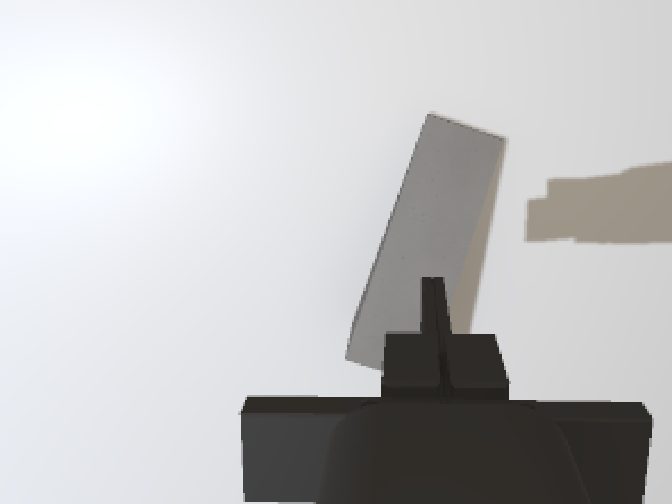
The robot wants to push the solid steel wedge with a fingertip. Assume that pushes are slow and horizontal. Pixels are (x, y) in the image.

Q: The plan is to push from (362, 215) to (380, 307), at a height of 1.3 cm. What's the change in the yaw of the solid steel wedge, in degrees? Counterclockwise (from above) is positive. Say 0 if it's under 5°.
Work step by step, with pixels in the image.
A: In the image, it goes mostly down.
The center of mass is at (414, 271).
The push's line passes left of the center of mass.
Pushing down, left of the center of mass, turns it counterclockwise.
Answer: 12
